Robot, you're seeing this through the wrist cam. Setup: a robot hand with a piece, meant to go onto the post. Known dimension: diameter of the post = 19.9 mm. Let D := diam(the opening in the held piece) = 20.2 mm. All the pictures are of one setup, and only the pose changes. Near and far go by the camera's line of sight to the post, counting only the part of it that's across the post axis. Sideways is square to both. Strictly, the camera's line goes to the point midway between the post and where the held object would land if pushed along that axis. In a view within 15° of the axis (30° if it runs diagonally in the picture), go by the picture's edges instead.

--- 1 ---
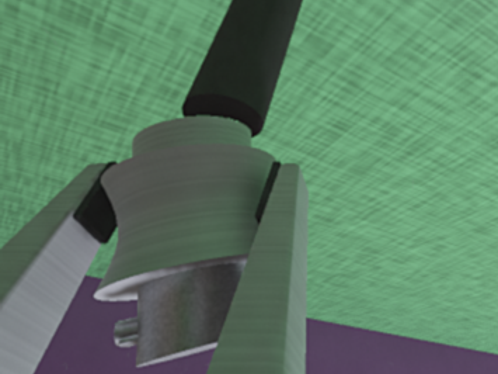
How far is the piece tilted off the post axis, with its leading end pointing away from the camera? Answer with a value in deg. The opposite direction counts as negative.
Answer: -5
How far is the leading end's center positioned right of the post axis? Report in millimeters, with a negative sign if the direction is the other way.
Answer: -4.3
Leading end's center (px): [194, 138]
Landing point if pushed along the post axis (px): [204, 116]

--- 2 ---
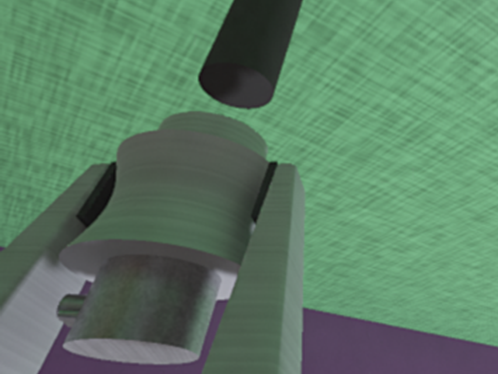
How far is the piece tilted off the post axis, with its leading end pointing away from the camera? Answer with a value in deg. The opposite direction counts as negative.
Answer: 0
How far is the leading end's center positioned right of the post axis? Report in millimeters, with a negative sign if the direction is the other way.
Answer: 0.0
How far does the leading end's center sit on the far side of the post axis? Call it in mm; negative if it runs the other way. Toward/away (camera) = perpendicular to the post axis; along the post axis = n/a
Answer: 0.0
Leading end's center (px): [215, 141]
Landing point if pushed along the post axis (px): [236, 87]
